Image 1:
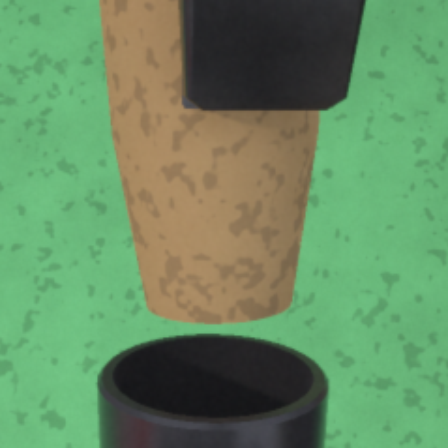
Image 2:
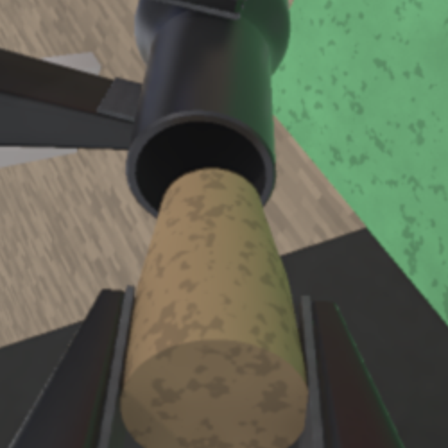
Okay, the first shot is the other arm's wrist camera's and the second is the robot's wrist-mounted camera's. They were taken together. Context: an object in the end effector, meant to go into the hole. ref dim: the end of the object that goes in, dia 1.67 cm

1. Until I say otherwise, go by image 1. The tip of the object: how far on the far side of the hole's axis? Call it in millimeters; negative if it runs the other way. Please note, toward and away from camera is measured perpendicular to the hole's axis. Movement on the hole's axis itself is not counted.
2
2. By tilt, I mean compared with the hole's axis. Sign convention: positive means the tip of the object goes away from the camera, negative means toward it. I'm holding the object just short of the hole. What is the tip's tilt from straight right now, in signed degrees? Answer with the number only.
-2
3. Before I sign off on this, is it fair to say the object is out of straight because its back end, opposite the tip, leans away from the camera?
Yes
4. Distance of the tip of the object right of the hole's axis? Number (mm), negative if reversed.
0
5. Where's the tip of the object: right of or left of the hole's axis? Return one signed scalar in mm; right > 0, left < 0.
0
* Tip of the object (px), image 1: (219, 302)
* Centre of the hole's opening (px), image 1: (213, 373)
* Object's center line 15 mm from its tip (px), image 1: (214, 124)
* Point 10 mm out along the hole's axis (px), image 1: (214, 262)
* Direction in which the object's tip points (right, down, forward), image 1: [0.03, 0.95, 0.31]
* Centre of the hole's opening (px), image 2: (200, 175)
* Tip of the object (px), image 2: (211, 210)
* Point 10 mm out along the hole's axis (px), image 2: (196, 227)
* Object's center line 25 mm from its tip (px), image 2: (214, 374)
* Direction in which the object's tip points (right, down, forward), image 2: [0.01, -0.44, 0.90]
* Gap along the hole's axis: 6 mm
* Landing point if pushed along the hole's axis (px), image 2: (213, 180)
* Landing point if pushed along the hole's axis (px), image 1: (217, 365)
